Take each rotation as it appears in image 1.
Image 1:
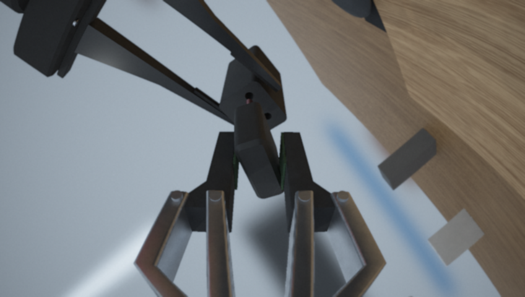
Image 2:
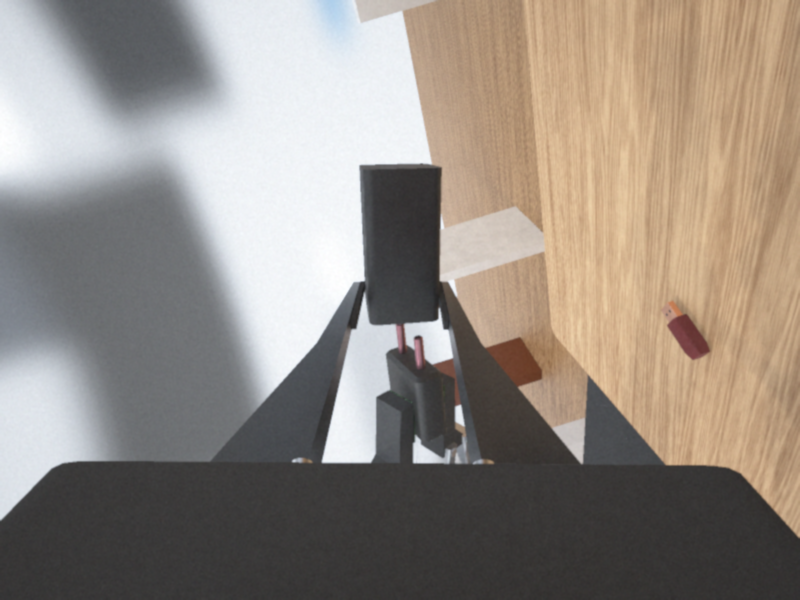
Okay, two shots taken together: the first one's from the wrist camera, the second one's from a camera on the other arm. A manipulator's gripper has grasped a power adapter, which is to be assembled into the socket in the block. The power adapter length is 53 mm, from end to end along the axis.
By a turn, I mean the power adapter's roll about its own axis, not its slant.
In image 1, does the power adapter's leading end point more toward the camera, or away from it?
Away

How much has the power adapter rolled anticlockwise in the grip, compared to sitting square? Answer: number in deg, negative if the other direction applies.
19

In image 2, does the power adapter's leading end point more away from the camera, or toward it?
Toward
